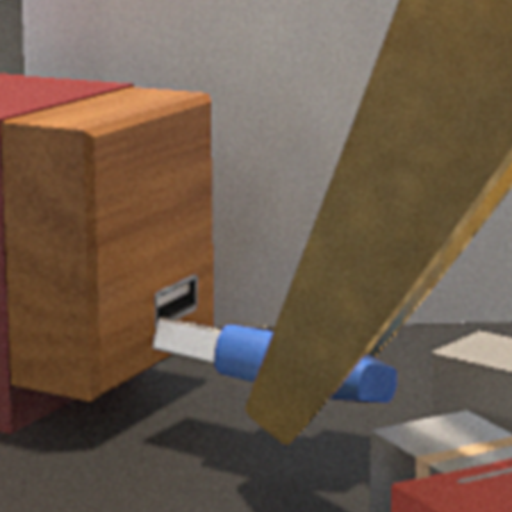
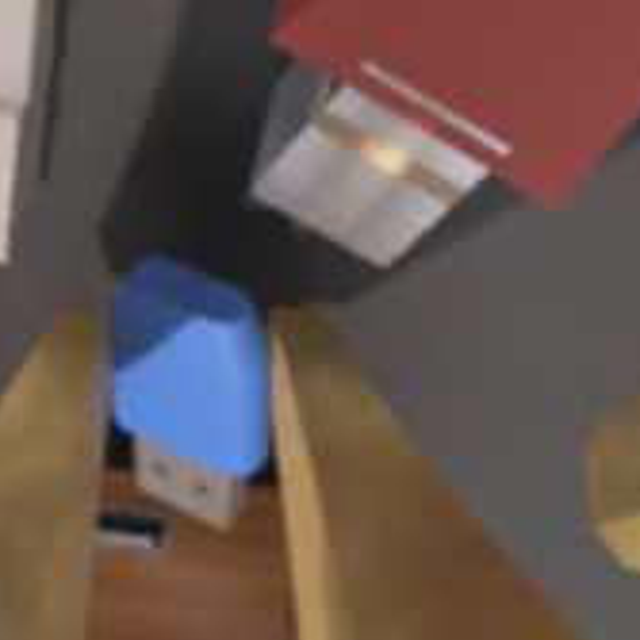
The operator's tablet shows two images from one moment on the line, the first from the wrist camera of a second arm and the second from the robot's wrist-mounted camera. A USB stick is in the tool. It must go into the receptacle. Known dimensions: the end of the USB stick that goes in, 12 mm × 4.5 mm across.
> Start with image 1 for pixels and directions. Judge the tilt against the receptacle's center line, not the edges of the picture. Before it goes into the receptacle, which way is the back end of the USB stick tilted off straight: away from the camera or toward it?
The back end is tilted 2° toward the camera.
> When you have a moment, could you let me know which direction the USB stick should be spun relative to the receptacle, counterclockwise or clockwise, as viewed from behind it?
Counterclockwise
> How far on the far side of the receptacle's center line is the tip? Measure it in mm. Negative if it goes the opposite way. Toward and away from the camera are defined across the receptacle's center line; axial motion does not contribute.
-7.9
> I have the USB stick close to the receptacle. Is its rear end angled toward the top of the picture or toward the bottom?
Bottom
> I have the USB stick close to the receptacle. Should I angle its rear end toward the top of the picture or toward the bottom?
Top
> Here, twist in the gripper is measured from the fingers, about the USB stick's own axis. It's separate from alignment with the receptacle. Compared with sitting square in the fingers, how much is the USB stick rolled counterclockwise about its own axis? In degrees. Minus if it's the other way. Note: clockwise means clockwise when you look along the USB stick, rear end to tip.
-32
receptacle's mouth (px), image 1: (176, 301)
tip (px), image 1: (176, 336)
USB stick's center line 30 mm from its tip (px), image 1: (351, 377)
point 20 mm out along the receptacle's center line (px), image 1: (288, 319)
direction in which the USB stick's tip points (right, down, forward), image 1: [-0.81, -0.12, 0.58]
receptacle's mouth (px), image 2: (113, 528)
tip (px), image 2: (191, 495)
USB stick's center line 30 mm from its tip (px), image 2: (189, 319)
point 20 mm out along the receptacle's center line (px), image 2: (94, 426)
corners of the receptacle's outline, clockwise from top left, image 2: (68, 505), (167, 518), (159, 551), (59, 538)
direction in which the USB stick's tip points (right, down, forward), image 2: [0.00, 0.66, 0.75]
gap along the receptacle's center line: 5.4 mm
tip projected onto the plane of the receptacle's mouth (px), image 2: (194, 521)
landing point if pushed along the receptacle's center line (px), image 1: (146, 331)
